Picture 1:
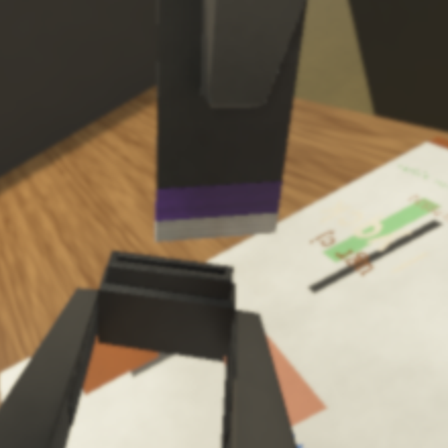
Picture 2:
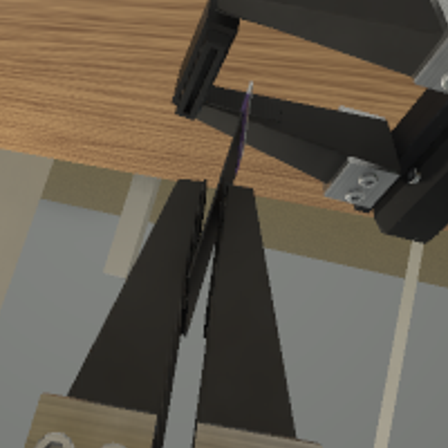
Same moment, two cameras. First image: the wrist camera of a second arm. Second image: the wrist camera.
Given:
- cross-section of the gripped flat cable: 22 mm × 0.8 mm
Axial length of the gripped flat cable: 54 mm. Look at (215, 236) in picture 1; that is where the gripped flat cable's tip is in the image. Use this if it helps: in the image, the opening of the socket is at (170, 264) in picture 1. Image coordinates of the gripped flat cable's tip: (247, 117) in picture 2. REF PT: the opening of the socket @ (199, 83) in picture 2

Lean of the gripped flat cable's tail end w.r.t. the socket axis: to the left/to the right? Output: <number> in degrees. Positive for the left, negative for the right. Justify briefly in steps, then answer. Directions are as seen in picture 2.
Tip at (247, 117)
50 mm back along its center line: (191, 293)
If it were straight, that would be at (226, 294)
The difference has a component of 34.1 px to the left
At about 5.41 px/mm, that's 34.1 / 5.41 = 6.3 mm
Its tail end leans asin(6.3 / 50) = 7° that way, so its tip points to the right
Final answer: +7
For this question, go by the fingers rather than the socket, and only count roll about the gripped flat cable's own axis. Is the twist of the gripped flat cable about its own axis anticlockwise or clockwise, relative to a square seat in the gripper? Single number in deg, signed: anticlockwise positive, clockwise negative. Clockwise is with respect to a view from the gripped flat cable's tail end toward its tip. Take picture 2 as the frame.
0
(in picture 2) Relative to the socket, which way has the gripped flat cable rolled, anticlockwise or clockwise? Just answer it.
anticlockwise
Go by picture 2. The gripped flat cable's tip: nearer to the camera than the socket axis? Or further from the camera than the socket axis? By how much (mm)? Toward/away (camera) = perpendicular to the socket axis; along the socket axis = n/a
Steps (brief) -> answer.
Picture 2: tip at (247, 117), socket at (199, 83)
Picture 1: tip at (215, 236), socket at (170, 264)
Let g be the gap along the axis, d the offset away from picture 2's camera, and s the offset to the right in picture 2
s ≈ 13.1 mm
In picture 2 it looks 5.6 mm out along the axis: 0.62 g + 0.78 d - 0.05 s = 5.6
In picture 1 it looks 5.9 mm out along the axis: 0.8 g - 0.12 d - 0.59 s = 5.9
Solving: g = 16.3 mm, d = -4.9 mm
Final answer: nearer, 4.9 mm
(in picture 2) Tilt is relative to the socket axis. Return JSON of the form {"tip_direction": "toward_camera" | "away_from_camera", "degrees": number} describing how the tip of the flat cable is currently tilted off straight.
{"tip_direction": "toward_camera", "degrees": 3}
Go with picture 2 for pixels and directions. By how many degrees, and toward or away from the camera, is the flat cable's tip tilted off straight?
3 degrees, toward the camera.
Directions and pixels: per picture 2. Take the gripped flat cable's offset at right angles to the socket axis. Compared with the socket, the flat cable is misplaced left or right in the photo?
Right
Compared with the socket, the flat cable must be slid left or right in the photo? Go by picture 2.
Left
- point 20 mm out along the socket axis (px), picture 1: (180, 182)
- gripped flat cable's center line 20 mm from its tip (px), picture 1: (224, 126)
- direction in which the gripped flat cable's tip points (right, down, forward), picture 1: [0.03, 0.85, 0.52]
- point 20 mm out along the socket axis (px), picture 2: (189, 134)
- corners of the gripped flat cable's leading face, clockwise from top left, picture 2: (250, 82), (253, 82), (244, 148), (241, 148)
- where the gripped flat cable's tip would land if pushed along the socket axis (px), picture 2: (251, 75)
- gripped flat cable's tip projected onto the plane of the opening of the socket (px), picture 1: (203, 304)
